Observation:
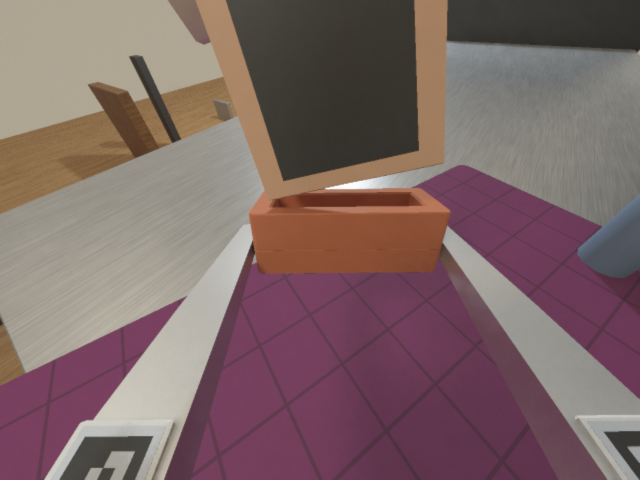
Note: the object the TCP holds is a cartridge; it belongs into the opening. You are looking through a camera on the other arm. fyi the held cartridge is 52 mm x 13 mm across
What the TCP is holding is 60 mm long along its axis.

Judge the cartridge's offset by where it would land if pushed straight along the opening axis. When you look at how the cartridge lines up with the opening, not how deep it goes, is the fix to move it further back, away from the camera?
Yes
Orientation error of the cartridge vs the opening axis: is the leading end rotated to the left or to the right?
Right
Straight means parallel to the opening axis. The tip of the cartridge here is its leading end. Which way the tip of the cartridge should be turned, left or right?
It should be turned to the left.
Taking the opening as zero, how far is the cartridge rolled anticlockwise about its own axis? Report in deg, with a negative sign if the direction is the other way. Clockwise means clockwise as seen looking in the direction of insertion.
-4
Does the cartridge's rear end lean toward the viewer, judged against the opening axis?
Yes
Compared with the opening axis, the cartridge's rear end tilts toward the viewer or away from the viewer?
Toward
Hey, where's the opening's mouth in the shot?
(345, 199)
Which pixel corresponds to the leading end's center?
(349, 177)
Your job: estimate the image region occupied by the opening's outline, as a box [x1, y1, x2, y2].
[270, 192, 425, 206]
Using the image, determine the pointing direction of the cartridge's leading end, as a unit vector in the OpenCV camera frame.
[0.23, 0.85, 0.48]
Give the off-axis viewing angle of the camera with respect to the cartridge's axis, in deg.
74°
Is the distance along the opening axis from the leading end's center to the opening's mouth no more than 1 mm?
No
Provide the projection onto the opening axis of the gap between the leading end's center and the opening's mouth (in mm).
10.4 mm
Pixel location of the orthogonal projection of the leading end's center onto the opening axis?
(347, 170)
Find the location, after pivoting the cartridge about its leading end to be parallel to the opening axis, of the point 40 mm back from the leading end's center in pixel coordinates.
(358, 8)
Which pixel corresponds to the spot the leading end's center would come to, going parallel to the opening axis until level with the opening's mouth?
(348, 208)
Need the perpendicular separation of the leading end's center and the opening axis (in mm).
9.5 mm
